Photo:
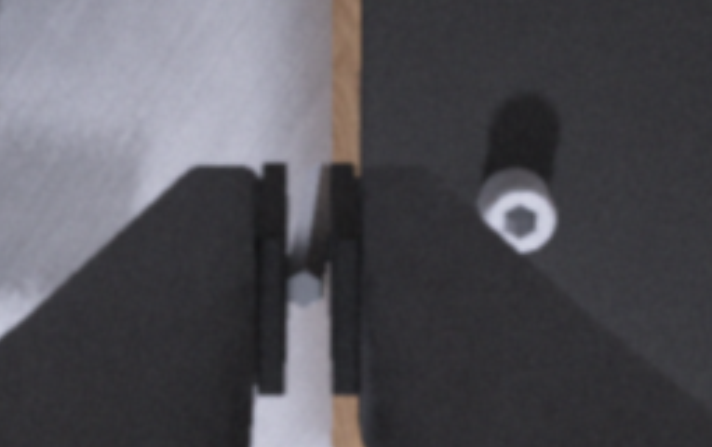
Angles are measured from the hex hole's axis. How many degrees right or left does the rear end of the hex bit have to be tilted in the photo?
2° right.

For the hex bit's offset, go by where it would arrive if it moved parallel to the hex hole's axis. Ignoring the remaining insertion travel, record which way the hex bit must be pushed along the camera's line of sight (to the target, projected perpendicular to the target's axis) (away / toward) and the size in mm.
Away, 12.6 mm

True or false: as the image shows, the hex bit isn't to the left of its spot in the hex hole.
False

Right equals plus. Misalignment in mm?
-19.7 mm

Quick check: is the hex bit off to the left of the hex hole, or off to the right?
It's off to the left.

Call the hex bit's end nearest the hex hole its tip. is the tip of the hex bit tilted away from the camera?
yes

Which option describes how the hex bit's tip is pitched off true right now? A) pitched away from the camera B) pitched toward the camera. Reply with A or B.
A
